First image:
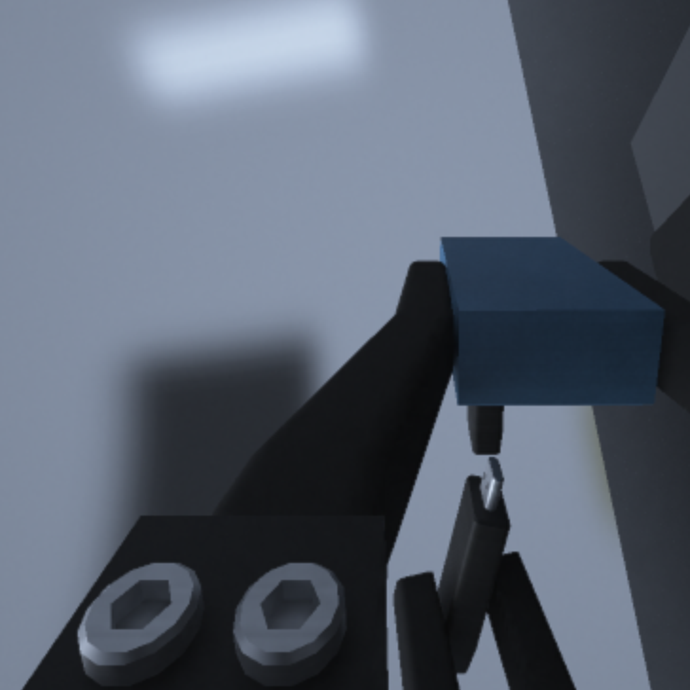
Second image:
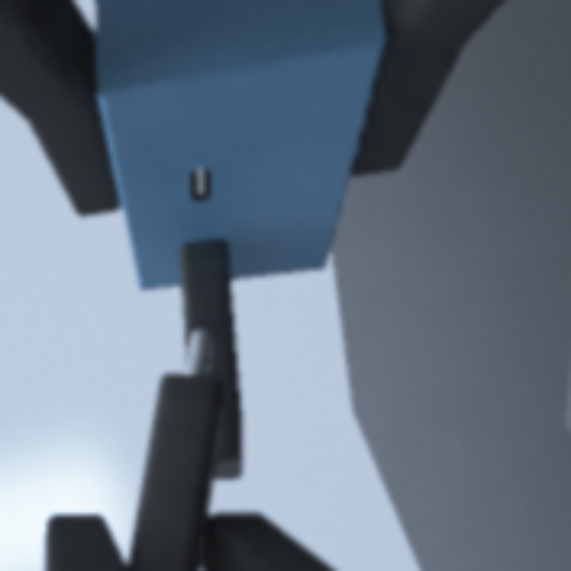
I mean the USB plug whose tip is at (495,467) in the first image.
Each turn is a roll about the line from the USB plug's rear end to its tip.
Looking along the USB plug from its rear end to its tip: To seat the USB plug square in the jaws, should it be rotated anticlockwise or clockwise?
clockwise
